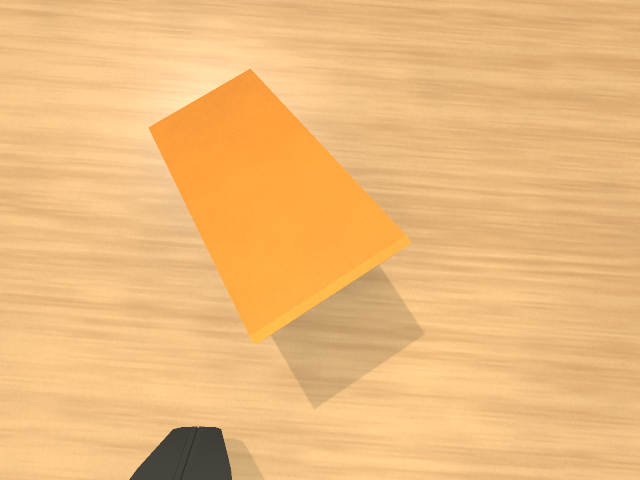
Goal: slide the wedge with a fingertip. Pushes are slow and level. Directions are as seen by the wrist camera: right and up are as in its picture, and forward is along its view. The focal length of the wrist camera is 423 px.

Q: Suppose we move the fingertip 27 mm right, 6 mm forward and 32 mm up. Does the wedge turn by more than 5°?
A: Yes

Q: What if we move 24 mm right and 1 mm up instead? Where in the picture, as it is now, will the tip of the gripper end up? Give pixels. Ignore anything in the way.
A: (288, 429)
